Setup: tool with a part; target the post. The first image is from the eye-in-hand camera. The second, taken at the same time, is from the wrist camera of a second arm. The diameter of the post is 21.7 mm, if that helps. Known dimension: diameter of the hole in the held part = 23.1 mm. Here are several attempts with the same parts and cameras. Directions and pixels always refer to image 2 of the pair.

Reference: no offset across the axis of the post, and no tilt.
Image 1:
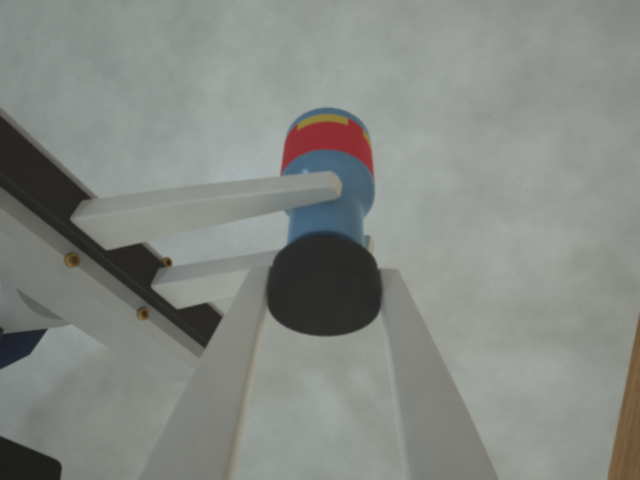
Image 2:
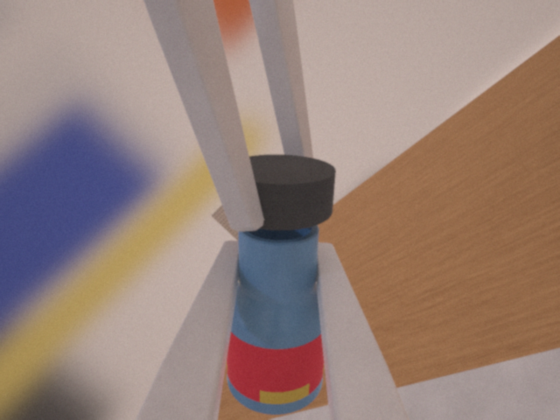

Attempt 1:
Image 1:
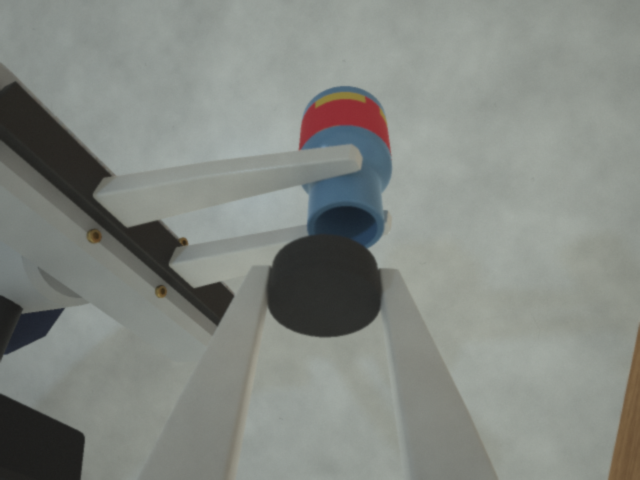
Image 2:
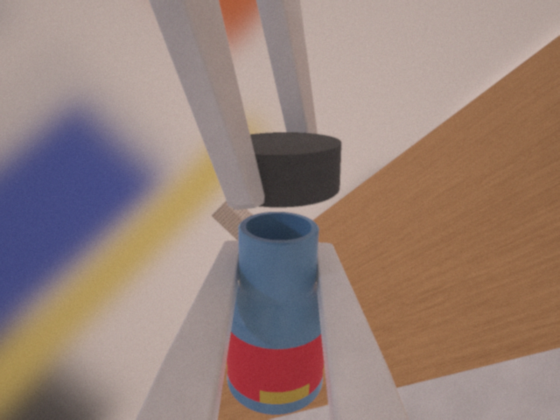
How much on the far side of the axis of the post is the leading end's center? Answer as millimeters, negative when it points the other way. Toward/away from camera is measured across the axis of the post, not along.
-6.3
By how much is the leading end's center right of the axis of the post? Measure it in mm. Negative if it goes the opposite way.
+0.4
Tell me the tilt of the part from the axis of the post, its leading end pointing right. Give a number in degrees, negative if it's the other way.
+2.4
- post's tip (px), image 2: [278, 225]
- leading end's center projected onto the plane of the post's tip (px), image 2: [280, 235]
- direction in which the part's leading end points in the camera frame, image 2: [0.02, 0.94, 0.35]
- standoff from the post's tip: 12.6 mm
